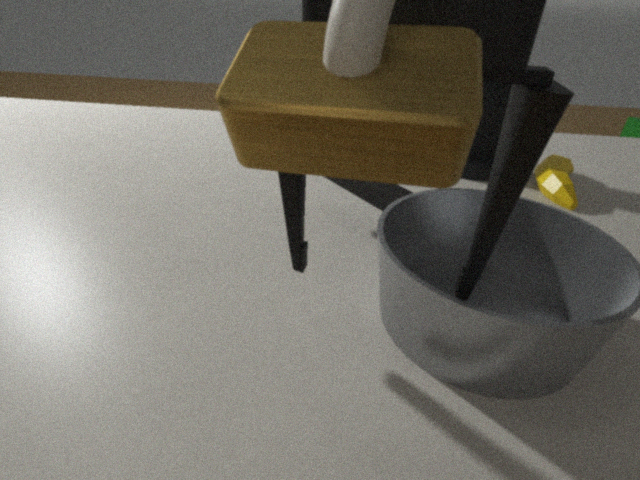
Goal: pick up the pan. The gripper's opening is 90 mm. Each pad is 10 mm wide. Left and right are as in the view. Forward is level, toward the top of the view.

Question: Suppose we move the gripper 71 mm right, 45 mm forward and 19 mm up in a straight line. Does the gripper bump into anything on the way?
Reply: Yes.
